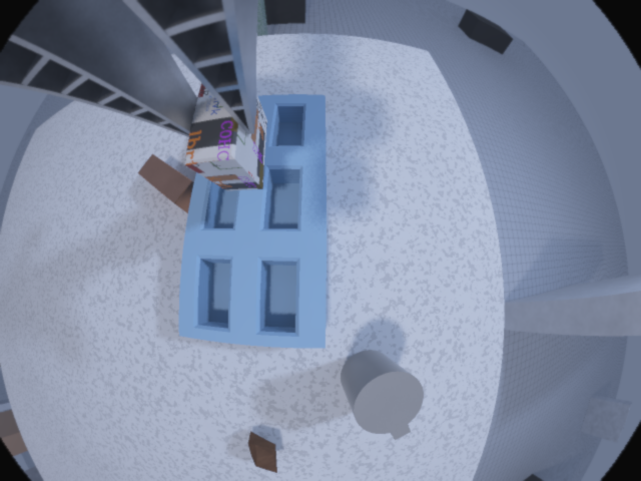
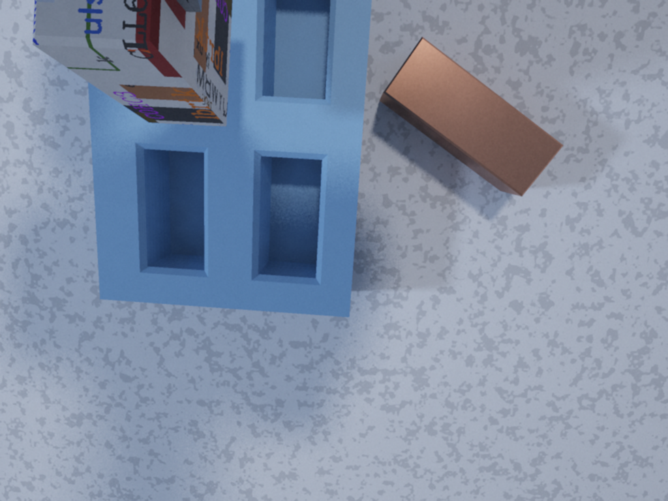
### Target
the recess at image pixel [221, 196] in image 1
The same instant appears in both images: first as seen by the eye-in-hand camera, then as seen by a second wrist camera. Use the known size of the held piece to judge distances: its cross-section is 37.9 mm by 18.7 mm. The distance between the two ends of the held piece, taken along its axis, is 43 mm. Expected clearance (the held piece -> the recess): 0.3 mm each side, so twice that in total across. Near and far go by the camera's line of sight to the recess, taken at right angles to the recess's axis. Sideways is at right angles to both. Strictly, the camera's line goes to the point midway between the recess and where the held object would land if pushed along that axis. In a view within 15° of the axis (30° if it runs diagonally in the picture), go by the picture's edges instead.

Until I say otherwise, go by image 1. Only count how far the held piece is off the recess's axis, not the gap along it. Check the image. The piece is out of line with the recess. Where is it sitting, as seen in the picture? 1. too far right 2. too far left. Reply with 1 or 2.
1
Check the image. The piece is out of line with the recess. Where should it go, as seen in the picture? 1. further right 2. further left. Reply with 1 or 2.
2
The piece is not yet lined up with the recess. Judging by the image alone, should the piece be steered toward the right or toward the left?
Toward the left
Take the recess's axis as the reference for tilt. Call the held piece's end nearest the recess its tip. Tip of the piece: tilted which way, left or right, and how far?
8.4° to the right
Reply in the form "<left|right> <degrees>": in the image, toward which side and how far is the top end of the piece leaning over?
left 8.4
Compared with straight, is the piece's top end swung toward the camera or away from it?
The top end is swung toward the camera.
